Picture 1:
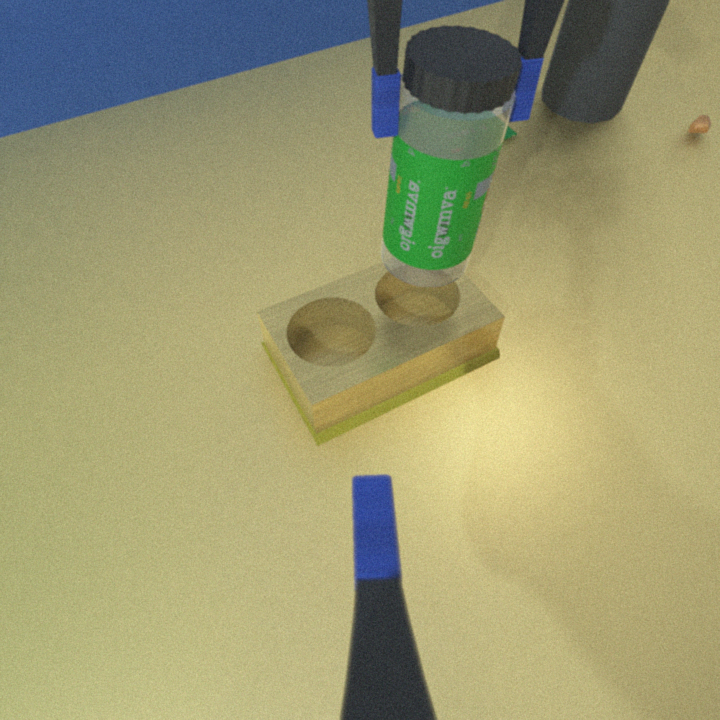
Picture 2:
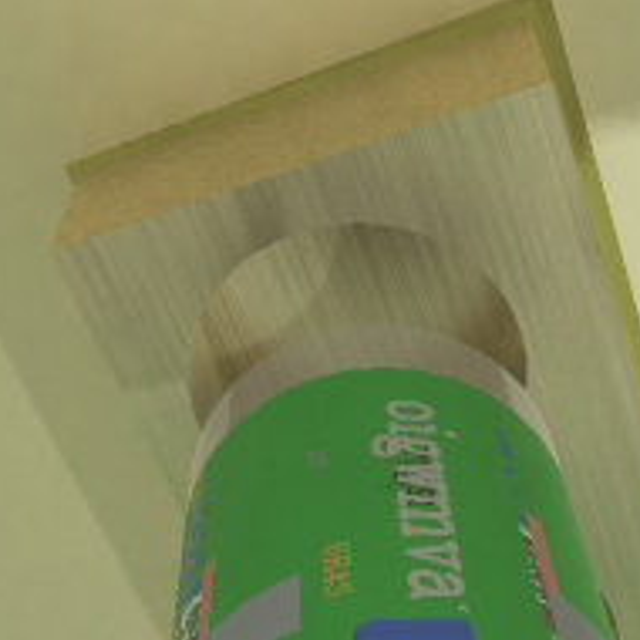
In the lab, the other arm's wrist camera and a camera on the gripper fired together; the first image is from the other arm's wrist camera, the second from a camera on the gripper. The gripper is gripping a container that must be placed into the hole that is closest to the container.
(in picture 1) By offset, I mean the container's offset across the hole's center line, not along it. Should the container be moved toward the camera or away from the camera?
away from the camera
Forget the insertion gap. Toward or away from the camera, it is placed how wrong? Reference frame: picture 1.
Too much toward the camera
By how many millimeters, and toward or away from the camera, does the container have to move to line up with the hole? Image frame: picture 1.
1.2 mm away from the camera.
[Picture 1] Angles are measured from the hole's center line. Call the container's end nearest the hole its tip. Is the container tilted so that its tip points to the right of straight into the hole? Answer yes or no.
no
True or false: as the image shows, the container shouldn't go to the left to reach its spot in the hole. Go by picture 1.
False
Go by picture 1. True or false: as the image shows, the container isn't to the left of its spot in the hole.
True
